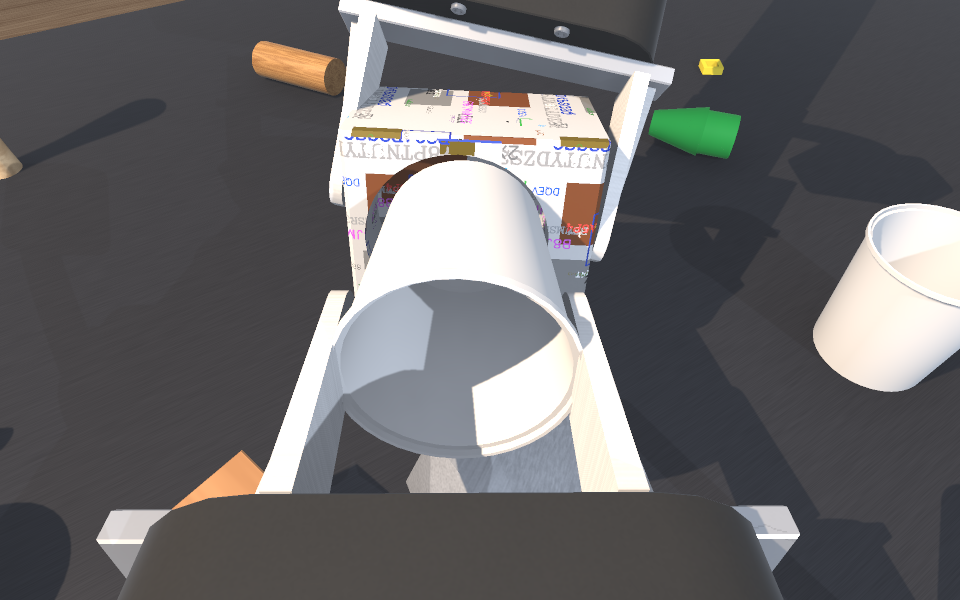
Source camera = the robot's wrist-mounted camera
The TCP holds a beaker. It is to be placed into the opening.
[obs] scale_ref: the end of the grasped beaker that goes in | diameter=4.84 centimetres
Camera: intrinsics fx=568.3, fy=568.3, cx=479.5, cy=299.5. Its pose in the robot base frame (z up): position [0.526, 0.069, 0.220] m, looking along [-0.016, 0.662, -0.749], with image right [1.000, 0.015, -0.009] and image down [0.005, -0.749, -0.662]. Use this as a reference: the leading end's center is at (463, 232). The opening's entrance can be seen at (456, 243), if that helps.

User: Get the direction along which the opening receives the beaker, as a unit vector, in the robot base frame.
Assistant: [0.00, 0.97, -0.24]
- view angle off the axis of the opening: 29°

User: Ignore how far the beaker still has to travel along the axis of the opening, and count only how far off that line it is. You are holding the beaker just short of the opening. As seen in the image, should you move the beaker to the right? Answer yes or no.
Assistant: No

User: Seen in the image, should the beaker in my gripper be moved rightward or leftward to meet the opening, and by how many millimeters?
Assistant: Leftward, 2 mm
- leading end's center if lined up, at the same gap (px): (455, 255)

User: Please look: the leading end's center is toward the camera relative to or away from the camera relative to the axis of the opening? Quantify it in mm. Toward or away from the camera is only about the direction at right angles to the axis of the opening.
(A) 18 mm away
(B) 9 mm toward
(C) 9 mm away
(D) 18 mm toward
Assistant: B

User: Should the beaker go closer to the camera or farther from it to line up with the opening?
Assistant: Farther

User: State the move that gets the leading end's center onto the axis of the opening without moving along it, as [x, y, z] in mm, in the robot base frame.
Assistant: [-2.8, -2.0, -8.2]

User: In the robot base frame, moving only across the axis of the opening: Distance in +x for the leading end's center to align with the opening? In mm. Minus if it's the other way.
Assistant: -3
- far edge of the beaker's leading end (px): (457, 292)
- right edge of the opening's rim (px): (547, 252)
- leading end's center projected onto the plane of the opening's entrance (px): (464, 220)
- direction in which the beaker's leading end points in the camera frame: [0.00, -0.61, 0.79]

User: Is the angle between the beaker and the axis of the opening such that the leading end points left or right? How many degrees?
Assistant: left, 1°
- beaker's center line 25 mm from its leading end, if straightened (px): (459, 274)
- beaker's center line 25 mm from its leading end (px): (461, 278)

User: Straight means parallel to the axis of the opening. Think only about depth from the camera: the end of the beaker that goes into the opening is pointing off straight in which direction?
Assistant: Toward the camera
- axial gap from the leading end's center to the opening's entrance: 8 mm
